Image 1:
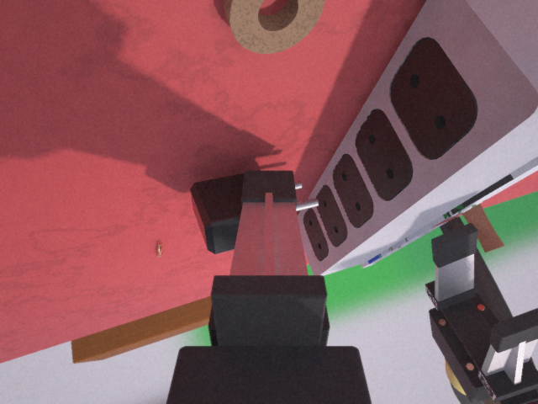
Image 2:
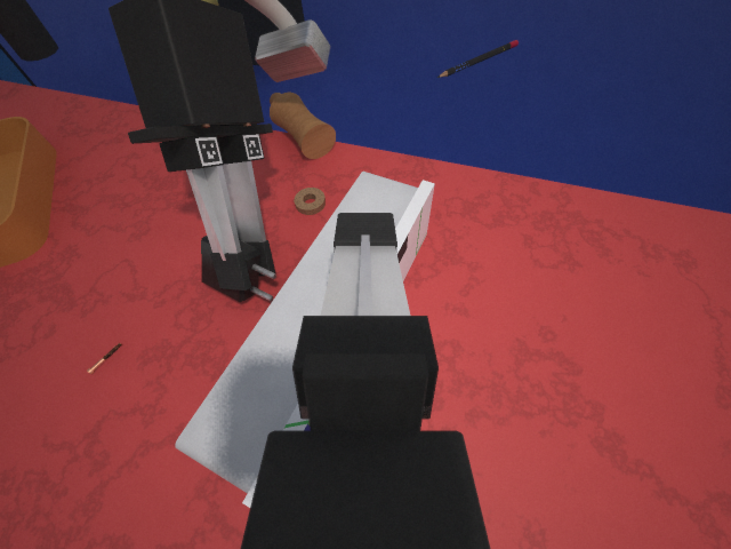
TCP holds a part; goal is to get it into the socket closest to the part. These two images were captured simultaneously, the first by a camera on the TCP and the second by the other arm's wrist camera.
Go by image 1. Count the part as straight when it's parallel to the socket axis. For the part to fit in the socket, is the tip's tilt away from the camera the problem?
Yes
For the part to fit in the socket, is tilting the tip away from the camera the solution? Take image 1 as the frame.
No
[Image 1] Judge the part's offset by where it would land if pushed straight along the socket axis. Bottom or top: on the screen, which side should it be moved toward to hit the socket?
bottom
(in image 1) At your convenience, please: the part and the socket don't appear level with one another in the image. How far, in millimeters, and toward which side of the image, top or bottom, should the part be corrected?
Toward the bottom, 4.7 mm
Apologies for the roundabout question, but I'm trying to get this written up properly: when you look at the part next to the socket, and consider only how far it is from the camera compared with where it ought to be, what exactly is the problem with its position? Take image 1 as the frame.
It's too far from the camera
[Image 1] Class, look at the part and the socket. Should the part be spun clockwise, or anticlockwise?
clockwise
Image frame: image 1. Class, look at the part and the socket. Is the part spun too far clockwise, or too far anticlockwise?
anticlockwise
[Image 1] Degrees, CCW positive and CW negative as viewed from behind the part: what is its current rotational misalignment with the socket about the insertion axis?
32°
